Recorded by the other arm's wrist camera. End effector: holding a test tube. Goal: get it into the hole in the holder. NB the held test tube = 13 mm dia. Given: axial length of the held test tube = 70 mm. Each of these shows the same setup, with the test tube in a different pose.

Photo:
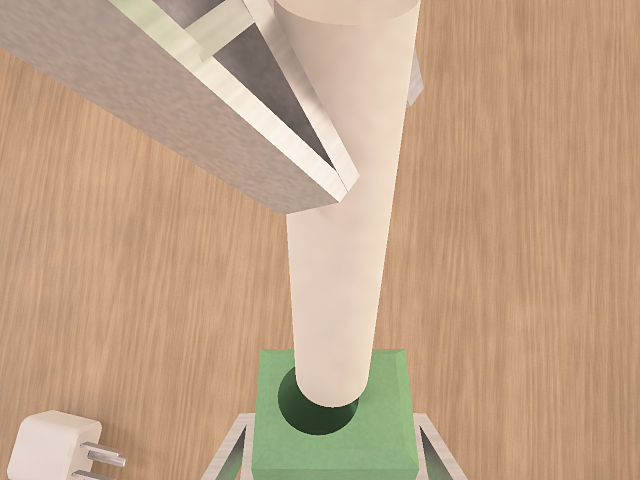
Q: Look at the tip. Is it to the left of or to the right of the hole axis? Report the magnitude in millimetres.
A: 2.3 mm right
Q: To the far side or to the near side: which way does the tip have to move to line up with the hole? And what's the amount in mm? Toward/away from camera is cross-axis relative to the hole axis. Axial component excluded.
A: 3.8 mm to the near side
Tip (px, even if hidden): [331, 375]
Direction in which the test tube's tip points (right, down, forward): [0.00, 0.67, 0.74]
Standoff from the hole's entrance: 0.1 mm

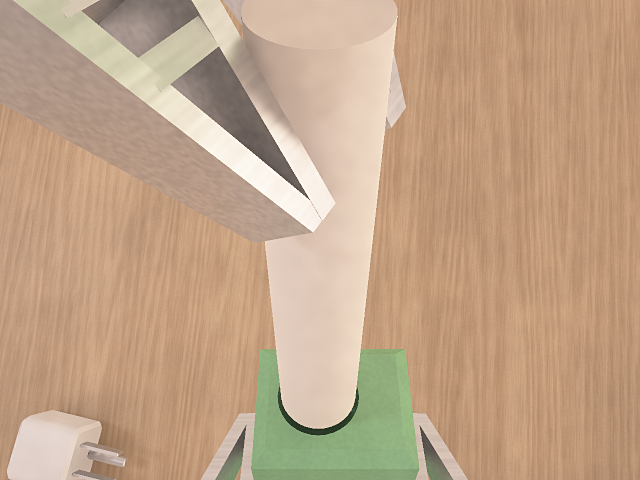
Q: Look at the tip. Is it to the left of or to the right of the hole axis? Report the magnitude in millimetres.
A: 0.0 mm
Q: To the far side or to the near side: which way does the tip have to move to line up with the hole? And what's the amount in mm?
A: 0.0 mm
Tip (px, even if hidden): [318, 395]
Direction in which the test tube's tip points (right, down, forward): [0.00, 0.67, 0.74]
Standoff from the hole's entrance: 0.2 mm

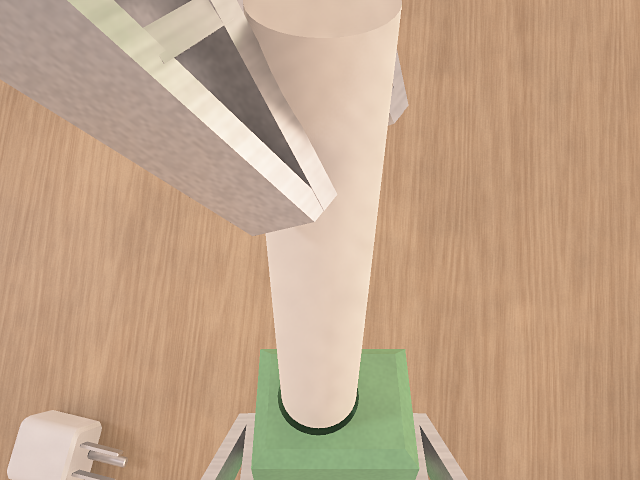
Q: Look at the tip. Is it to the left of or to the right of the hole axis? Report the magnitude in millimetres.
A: 0.1 mm right
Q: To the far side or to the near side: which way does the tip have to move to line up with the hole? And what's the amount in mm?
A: 0.3 mm to the far side
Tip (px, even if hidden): [318, 394]
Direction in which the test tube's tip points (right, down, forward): [0.00, 0.67, 0.74]
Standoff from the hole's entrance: 1.0 mm

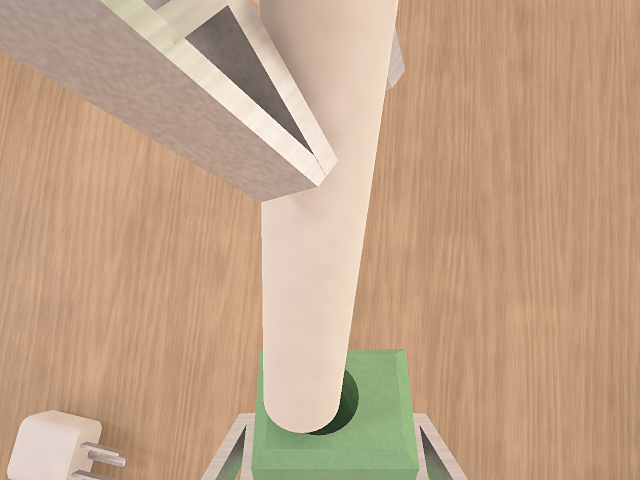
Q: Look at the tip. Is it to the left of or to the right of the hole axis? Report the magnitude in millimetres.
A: 2.9 mm left
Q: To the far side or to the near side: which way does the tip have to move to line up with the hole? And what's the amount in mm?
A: 1.7 mm to the far side
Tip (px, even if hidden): [301, 401]
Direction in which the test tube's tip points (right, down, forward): [-0.06, 0.76, 0.65]
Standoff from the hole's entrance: 1.6 mm

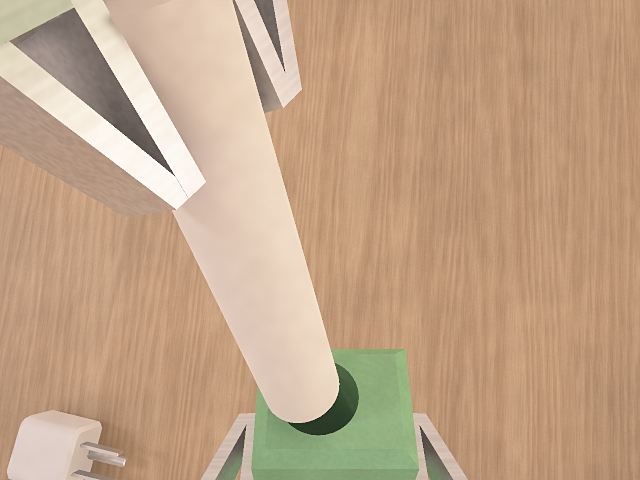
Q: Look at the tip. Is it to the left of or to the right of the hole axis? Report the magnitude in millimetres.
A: 2.7 mm left
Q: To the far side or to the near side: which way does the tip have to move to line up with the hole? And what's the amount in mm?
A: 0.2 mm to the far side
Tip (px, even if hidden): [302, 389]
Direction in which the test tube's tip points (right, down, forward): [0.17, 0.69, 0.71]
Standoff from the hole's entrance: 2.6 mm

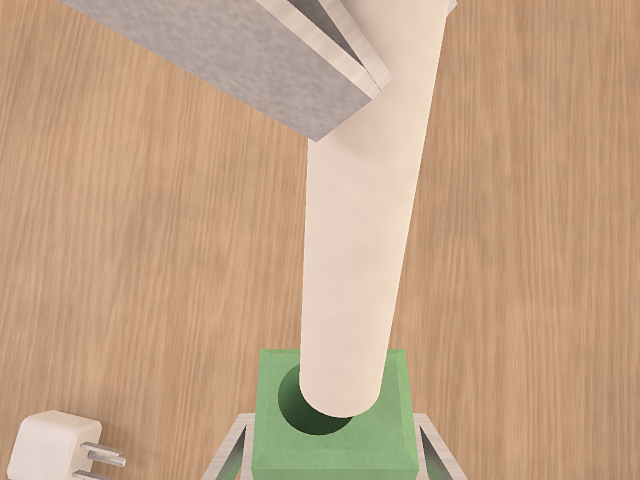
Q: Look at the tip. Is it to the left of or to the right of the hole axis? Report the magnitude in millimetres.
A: 3.5 mm right
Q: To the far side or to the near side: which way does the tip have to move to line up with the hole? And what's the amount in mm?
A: 2.5 mm to the far side
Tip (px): [339, 386]
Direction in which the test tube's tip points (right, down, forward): [-0.04, 0.79, 0.61]
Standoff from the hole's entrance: 8.6 mm

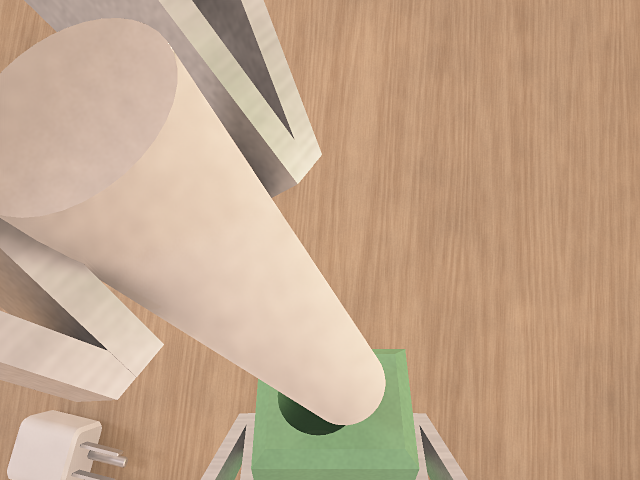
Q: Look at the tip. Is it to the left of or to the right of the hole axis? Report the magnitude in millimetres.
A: 4.6 mm right
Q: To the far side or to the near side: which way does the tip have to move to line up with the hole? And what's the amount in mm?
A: 2.3 mm to the far side
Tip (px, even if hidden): [346, 384]
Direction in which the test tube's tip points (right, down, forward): [0.26, 0.44, 0.86]
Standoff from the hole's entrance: 9.2 mm

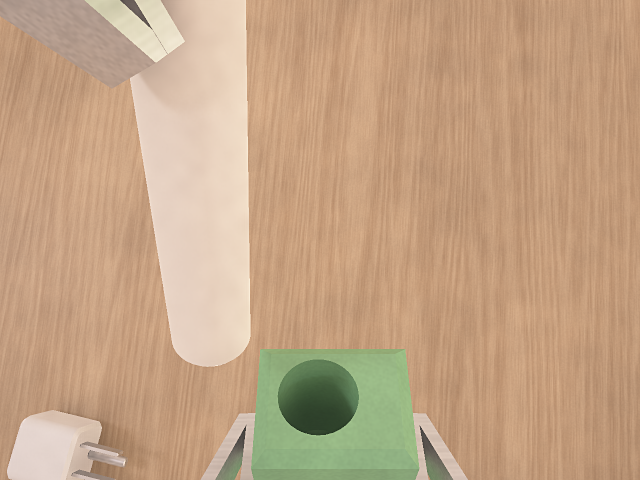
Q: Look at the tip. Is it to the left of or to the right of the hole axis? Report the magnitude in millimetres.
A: 16.6 mm left
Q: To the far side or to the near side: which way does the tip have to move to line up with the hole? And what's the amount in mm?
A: 8.4 mm to the near side
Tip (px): [211, 337]
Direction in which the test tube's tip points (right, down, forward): [-0.07, 0.75, 0.65]
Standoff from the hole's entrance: 10.4 mm
